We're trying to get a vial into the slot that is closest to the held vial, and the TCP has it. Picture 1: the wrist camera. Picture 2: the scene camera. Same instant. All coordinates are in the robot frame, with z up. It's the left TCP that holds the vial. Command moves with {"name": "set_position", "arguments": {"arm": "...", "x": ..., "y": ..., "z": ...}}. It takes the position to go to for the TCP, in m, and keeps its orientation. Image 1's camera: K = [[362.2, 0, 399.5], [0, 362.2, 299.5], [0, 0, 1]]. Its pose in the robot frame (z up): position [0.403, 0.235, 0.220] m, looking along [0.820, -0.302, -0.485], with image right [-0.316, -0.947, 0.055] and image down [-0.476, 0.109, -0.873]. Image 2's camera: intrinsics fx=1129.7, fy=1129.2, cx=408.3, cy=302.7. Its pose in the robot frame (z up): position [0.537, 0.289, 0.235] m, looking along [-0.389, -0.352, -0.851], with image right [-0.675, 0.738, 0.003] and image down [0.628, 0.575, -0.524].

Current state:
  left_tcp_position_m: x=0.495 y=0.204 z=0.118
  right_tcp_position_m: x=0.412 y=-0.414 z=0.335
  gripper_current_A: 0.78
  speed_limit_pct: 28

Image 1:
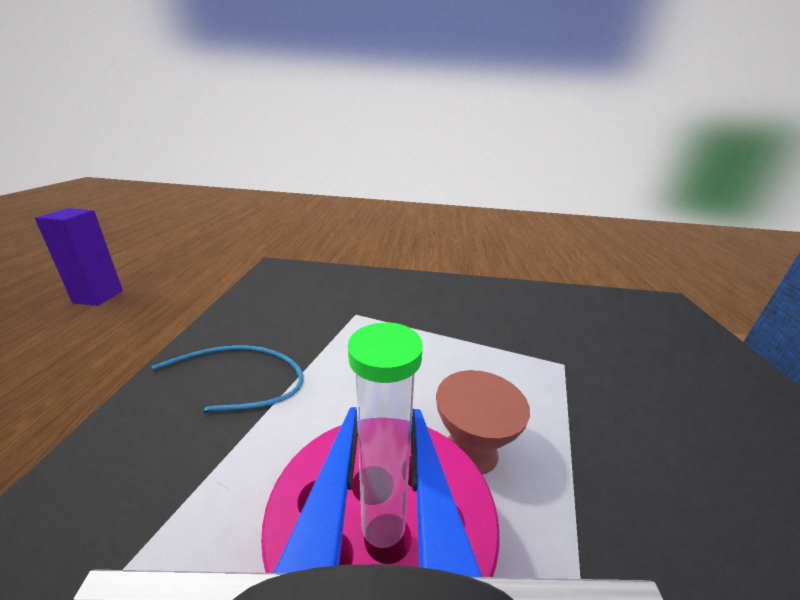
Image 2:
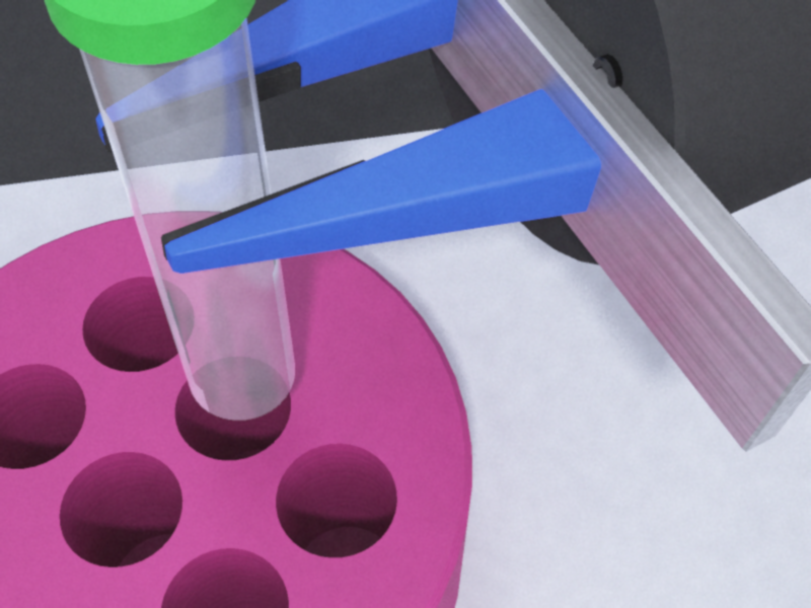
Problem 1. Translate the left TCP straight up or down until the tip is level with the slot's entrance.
{"name": "set_position", "arguments": {"arm": "left", "x": 0.495, "y": 0.204, "z": 0.103}}
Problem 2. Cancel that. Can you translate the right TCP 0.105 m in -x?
{"name": "set_position", "arguments": {"arm": "right", "x": 0.307, "y": -0.414, "z": 0.335}}
